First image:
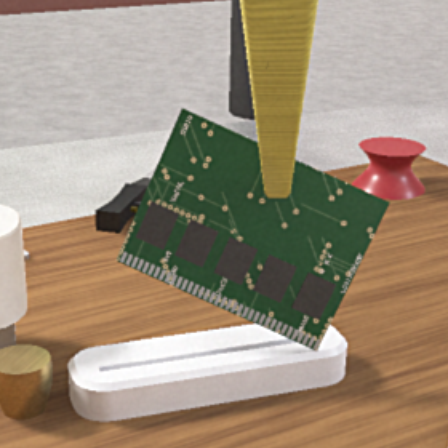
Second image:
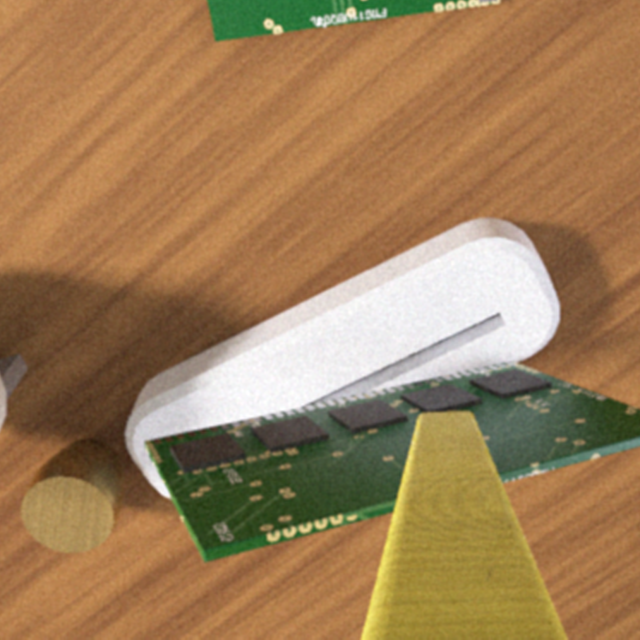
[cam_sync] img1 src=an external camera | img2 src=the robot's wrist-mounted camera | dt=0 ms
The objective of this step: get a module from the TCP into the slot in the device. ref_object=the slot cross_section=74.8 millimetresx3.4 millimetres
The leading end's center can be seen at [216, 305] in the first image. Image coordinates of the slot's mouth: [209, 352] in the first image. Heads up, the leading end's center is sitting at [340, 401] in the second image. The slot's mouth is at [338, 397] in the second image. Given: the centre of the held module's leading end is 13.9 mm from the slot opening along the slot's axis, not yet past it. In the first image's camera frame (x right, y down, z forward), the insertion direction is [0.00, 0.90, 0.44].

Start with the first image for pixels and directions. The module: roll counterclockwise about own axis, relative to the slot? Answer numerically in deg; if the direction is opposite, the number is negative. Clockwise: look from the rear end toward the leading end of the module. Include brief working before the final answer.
Across its leading end, its midline runs from [120, 262] to [312, 349]
Matched to the slot, that would run from [123, 273] to [301, 335]
So it's rolled about 24° clockwise
So: -24

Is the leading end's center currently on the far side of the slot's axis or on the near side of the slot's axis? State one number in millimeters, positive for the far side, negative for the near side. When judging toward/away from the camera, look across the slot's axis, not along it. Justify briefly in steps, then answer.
The first image: leading end at [216, 305], slot at [209, 352]
The second image: leading end at [340, 401], slot at [338, 397]
Let g be the gap along the axis, d the offset away from the first image's camera, and s the offset to the right in the first image
s ≈ 2.0 mm
In the first image it looks 15.6 mm out along the axis: 0.88 g + 0.48 d = 15.6
In the second image it looks 0.8 mm out along the axis: 0.51 g - 0.84 d - 0.19 s = 0.8
Solving: g = 13.9 mm, d = 7.0 mm
So: 7.0

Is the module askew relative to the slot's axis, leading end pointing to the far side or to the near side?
Near side

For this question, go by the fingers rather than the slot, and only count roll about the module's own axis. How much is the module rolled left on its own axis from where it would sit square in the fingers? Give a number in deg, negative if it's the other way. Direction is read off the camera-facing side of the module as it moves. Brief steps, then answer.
Across its leading end, its midline runs from [120, 262] to [312, 349]
Square in the fingers, that would run from [119, 263] to [312, 347]
So it's rolled about 3° left
So: 3

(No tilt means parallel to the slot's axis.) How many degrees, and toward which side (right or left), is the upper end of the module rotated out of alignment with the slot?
23° to the right

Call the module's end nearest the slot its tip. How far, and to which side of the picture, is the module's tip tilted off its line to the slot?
23° to the left
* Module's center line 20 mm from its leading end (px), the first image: [241, 251]
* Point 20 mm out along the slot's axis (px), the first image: [210, 298]
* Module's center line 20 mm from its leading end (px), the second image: [378, 427]
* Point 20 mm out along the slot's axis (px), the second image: [335, 453]
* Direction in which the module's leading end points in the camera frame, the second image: [-0.36, -0.05, 0.93]
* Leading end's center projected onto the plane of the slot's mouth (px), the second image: [342, 366]
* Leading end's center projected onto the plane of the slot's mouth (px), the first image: [215, 342]

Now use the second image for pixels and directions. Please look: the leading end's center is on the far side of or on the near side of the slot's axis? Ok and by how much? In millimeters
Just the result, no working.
Near side, 7.3 mm
